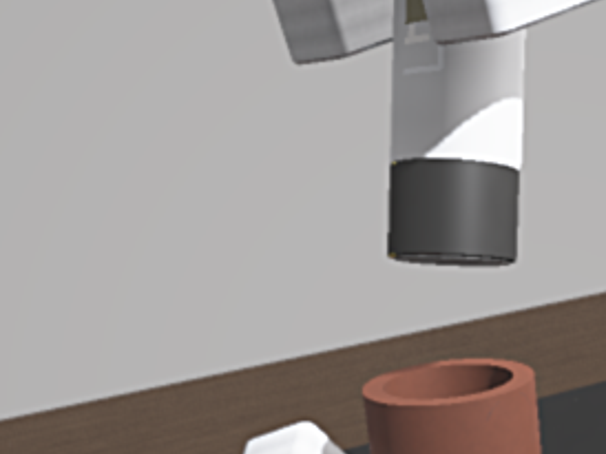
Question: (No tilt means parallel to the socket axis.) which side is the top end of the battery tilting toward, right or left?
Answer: right

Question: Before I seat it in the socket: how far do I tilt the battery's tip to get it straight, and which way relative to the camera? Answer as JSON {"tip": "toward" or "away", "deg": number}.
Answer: {"tip": "away", "deg": 12}

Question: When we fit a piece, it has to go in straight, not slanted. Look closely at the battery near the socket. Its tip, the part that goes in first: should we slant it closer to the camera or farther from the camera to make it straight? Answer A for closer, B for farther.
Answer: B

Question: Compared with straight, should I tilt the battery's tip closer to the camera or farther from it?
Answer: Farther from the camera.

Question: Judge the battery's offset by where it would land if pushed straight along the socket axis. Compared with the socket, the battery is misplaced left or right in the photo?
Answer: Right

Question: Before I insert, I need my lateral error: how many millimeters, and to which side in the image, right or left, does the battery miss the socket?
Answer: 2 mm, right
